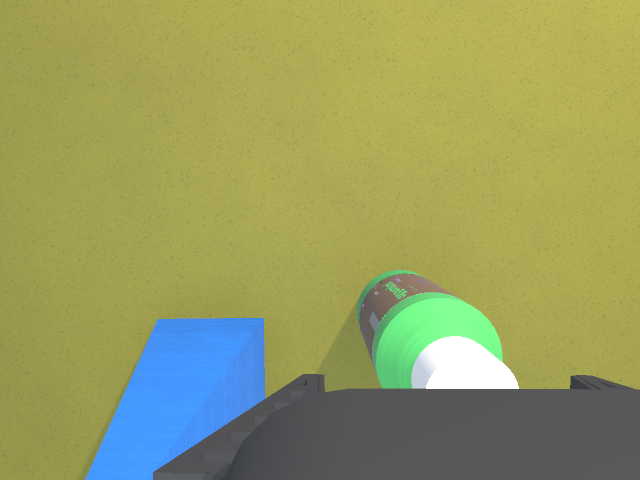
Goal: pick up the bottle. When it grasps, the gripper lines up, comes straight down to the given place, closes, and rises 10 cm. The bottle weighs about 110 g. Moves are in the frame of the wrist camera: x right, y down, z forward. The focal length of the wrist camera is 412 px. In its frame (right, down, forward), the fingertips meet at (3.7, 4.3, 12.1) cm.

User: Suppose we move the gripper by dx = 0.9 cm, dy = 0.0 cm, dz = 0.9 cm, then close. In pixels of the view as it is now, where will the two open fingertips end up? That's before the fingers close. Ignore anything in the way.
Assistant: (351, 375) and (580, 376)

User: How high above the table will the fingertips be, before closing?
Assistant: 9.7 cm

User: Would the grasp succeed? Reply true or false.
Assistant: true

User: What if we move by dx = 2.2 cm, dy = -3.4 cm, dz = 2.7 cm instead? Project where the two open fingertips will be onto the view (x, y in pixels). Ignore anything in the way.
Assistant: (385, 265) and (585, 266)

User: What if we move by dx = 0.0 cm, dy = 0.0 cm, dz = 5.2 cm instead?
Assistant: (322, 341) and (494, 342)

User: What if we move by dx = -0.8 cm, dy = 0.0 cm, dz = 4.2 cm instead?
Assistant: (302, 348) and (484, 349)

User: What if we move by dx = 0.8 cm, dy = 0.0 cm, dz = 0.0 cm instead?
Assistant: (352, 385) and (597, 386)

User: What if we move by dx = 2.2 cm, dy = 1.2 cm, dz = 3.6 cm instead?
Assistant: (381, 383) and (570, 384)
